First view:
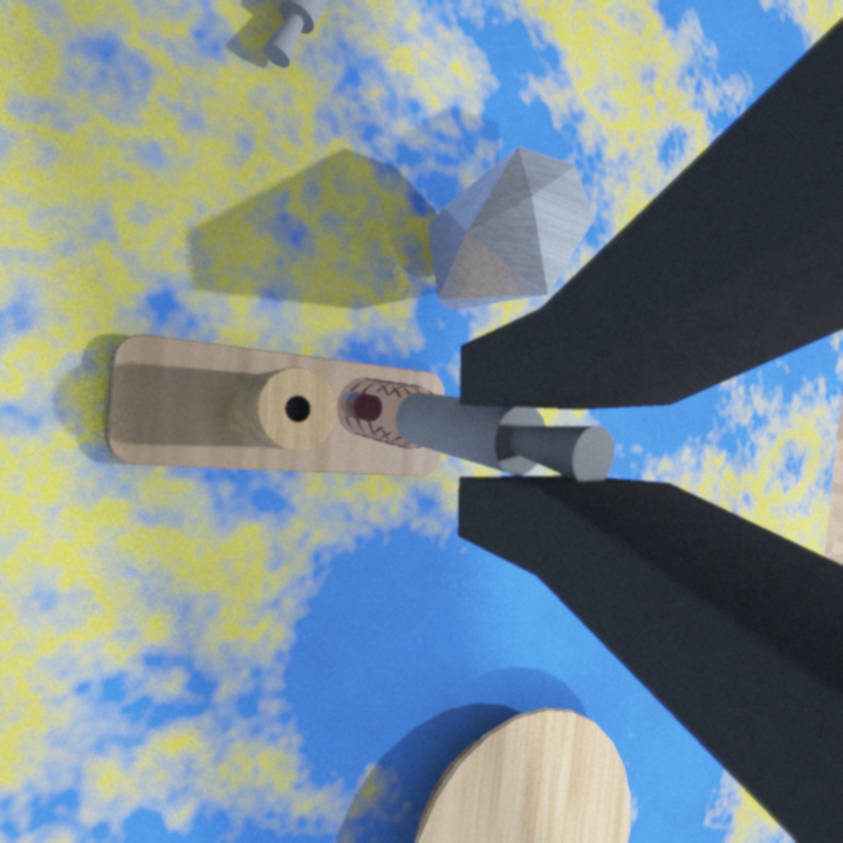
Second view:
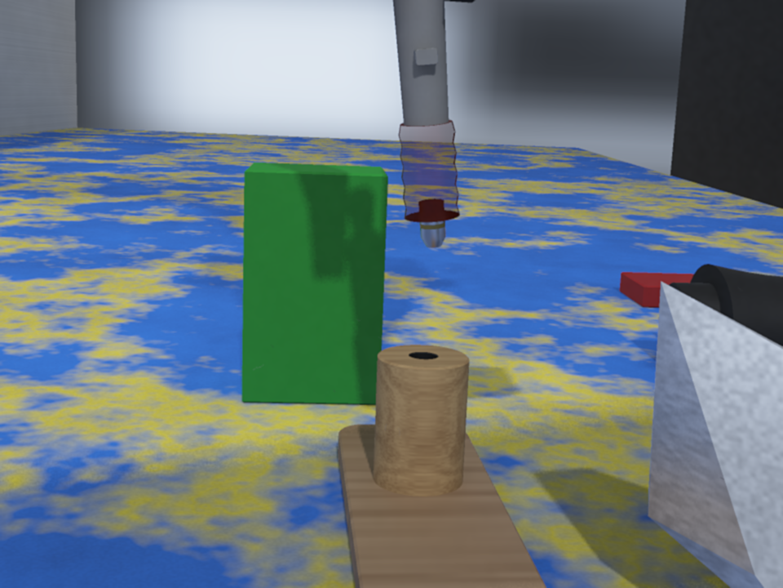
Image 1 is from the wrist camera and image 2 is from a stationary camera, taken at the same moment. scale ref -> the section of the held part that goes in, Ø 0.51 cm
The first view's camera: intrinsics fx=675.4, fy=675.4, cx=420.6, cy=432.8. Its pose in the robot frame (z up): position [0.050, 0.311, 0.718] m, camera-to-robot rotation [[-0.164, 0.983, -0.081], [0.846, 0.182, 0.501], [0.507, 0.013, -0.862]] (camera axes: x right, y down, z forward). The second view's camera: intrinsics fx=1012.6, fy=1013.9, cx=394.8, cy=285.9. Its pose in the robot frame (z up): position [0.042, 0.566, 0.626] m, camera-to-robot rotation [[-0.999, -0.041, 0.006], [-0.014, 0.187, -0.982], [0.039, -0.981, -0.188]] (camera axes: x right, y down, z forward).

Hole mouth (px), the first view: [298, 408]
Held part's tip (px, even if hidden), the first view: [347, 403]
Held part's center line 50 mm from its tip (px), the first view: [521, 440]
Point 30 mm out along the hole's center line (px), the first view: [353, 406]
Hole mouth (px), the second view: [423, 355]
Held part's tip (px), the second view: [433, 245]
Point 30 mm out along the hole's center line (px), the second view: [430, 211]
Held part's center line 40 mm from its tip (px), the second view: [421, 42]
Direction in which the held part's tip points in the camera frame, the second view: [0.07, 0.96, 0.28]
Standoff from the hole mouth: 23.2 mm
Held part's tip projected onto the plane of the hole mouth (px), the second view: [428, 357]
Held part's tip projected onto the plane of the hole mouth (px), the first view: [305, 405]
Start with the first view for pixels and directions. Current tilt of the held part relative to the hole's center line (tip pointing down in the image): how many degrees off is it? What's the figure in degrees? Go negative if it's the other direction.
-7
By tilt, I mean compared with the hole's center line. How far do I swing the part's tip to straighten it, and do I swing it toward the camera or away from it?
4°, away from the camera
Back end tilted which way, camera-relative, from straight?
Away from the camera.
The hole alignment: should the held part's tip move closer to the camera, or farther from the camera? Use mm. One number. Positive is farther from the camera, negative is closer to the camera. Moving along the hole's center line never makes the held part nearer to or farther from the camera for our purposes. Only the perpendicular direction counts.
-1.8
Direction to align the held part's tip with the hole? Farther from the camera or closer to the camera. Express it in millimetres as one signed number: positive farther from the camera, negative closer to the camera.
-1.8
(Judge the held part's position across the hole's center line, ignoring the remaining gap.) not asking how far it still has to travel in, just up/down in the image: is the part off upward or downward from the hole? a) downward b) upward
b
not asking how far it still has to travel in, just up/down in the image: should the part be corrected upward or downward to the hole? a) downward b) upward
a
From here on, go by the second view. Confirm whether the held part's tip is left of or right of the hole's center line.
Right
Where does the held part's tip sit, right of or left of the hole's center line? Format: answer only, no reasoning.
Right
